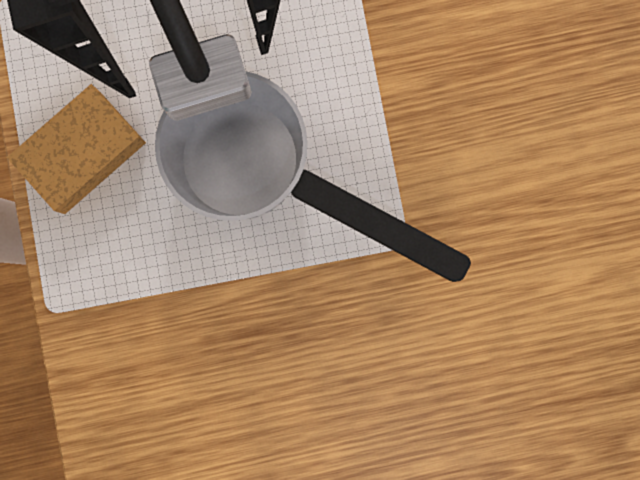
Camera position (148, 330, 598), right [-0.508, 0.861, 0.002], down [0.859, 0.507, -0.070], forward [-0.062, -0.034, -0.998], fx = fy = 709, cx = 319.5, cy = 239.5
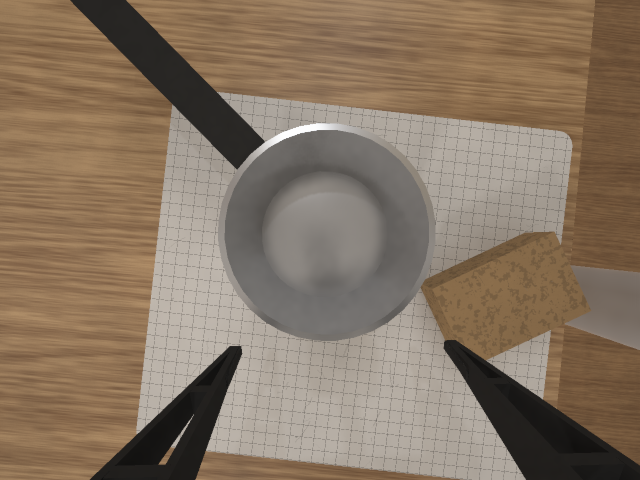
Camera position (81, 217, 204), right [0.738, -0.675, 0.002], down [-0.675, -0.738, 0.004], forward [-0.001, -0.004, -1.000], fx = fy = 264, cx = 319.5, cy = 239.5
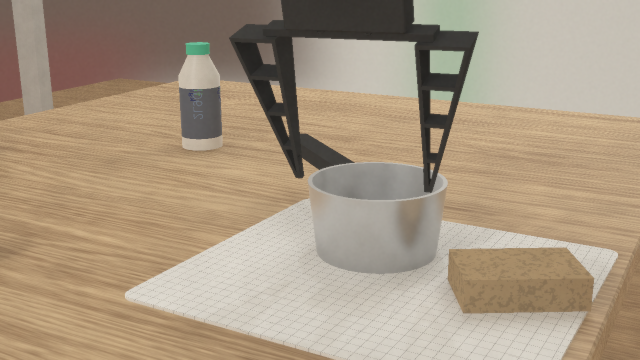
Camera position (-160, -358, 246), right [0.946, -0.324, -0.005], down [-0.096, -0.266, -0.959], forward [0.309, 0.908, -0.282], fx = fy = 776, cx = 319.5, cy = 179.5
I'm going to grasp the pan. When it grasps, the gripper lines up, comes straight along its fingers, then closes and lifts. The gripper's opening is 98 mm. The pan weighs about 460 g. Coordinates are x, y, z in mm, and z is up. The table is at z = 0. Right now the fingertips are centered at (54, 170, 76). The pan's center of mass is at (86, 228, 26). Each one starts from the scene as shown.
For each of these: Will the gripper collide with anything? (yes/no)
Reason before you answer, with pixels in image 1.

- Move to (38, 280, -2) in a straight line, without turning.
Path of the gripper's tip: (198, 73) to (333, 149)
Height above the table: 76 mm to -2 mm
After 24 mm, a finger hits the pan at (164, 109).
Answer: yes

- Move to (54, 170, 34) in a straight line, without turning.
Path of the gripper's tip: (198, 73) to (207, 89)
Height above the table: 76 mm to 34 mm
Nothing is in the way.
Answer: no

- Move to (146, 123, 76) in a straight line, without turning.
Path of the gripper's tip: (198, 73) to (79, 145)
Height above the table: 76 mm to 76 mm
Nothing is in the way.
Answer: no
